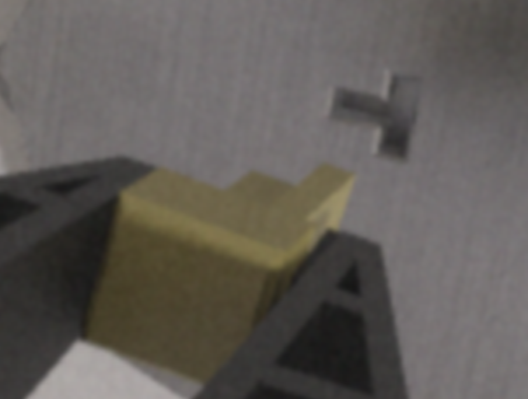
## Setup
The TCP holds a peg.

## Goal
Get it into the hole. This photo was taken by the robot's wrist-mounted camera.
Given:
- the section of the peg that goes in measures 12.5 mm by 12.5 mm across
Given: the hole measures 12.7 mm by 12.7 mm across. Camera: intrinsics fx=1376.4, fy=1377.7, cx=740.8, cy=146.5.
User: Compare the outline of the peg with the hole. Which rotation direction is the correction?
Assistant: Counterclockwise

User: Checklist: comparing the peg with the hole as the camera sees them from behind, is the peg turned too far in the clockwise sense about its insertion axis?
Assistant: Yes

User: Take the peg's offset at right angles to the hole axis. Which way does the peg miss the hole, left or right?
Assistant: right

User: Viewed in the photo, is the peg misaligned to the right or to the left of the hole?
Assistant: Right

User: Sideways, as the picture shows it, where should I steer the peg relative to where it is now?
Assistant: Further left

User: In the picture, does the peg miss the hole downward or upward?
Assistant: It misses downward in the picture.

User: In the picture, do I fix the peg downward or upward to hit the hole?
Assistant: Fix it upward in the picture.
